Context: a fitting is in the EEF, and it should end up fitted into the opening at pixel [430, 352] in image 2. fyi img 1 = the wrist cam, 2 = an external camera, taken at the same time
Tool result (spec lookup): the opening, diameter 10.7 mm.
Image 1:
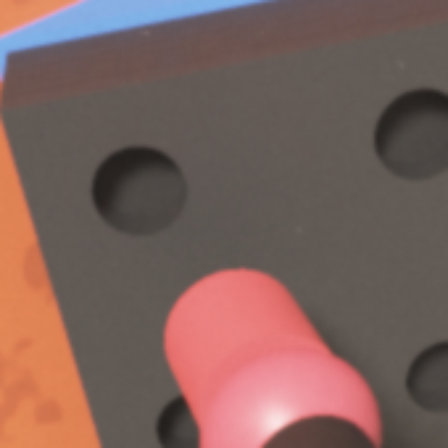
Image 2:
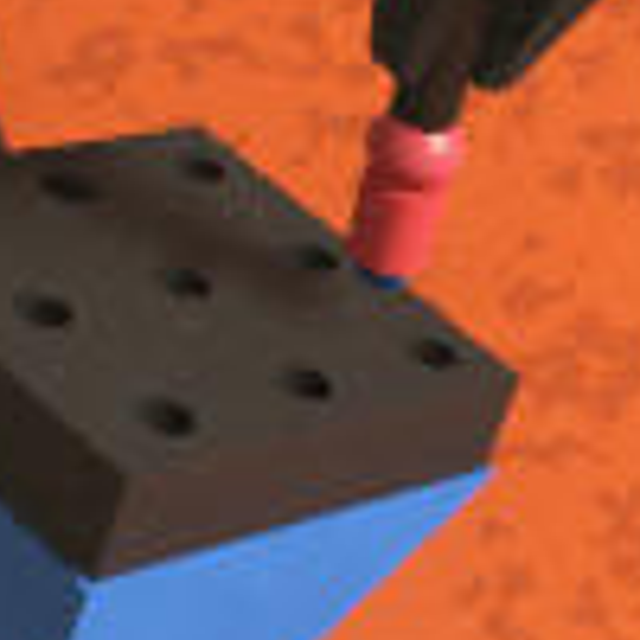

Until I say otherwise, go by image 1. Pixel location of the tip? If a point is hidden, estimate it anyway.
(221, 314)
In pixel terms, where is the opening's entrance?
(139, 191)
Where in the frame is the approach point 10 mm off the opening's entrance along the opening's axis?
(142, 229)
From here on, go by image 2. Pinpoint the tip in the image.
(380, 275)
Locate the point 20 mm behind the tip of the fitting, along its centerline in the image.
(404, 183)
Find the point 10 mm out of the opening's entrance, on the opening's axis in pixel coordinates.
(449, 304)
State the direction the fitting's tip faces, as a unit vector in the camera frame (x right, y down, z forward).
[-0.28, 0.87, 0.42]
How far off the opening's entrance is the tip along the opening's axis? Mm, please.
9.8 mm
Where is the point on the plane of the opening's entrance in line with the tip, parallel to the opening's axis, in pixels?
(362, 322)
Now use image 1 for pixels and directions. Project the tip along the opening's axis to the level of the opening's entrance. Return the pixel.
(215, 274)
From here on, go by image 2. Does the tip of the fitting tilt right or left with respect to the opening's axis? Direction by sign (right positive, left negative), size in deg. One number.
5
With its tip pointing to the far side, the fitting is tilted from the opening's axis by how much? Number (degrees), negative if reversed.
9
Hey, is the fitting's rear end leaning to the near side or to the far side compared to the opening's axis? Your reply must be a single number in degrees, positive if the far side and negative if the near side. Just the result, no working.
-9
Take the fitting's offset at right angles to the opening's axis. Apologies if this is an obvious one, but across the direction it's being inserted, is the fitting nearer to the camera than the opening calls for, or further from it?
further
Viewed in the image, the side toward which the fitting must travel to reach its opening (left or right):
Right
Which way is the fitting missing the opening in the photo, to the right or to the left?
It's missing it to the left.
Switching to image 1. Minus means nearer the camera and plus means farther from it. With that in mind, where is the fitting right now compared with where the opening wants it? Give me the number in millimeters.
+11.2 mm
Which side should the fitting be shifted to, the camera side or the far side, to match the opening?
The camera side, 11.2 mm.
